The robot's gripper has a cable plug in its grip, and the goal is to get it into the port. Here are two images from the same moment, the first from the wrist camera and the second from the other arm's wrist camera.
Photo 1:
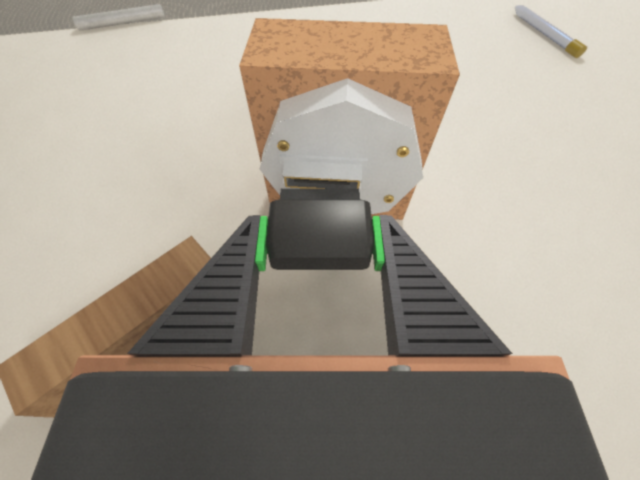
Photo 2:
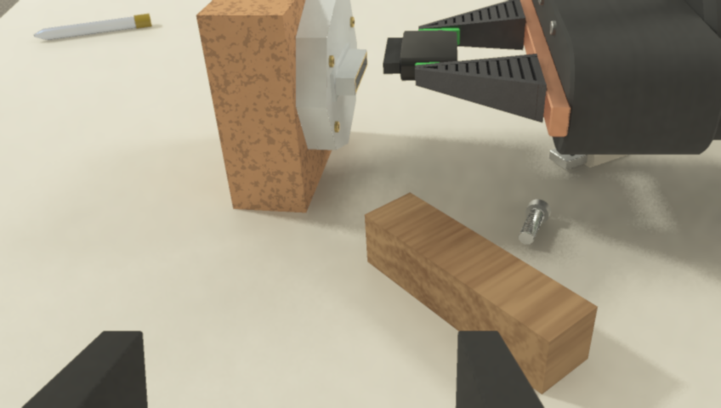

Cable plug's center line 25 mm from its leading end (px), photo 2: (447, 54)
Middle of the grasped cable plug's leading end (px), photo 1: (319, 192)
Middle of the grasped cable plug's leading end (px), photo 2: (385, 55)
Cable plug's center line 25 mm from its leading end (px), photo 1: (319, 253)
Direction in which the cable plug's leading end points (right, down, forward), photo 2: [-0.99, -0.01, 0.11]
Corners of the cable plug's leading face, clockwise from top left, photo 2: (387, 37), (387, 48), (383, 74), (382, 63)
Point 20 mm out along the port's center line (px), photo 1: (318, 226)
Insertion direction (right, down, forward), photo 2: [-0.98, -0.05, 0.17]
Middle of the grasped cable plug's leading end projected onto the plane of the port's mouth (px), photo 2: (360, 54)

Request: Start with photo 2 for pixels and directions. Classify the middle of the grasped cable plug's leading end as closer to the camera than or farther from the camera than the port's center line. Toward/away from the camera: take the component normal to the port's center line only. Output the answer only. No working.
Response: Closer

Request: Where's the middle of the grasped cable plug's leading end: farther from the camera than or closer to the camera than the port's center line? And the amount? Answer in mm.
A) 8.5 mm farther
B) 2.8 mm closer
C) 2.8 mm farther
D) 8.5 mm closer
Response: B

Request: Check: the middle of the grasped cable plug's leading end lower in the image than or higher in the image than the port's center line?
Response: Higher

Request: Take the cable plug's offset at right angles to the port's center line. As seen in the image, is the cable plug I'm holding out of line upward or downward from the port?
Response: upward
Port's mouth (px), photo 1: (321, 183)
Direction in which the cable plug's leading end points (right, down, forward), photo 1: [0.00, -0.86, 0.52]
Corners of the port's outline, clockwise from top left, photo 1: (286, 177), (358, 181), (356, 189), (287, 186)

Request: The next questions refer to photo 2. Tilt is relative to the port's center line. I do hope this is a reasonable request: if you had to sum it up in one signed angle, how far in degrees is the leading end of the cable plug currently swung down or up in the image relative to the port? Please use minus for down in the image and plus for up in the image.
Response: -2°

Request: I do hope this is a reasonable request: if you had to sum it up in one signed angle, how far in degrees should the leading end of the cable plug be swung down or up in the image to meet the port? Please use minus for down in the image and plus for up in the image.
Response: +2°
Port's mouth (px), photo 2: (361, 71)
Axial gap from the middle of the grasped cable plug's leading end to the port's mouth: 10.1 mm

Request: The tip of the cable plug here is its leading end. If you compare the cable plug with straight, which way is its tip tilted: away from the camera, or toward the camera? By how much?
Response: Toward the camera, 4 degrees

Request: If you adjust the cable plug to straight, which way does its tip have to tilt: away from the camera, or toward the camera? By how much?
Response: Away from the camera, 4 degrees
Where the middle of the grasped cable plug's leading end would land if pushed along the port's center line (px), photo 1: (321, 171)
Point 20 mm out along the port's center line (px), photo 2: (409, 72)

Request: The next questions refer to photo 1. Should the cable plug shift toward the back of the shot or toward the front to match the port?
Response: Toward the back

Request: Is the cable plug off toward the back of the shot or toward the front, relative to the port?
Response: Toward the front
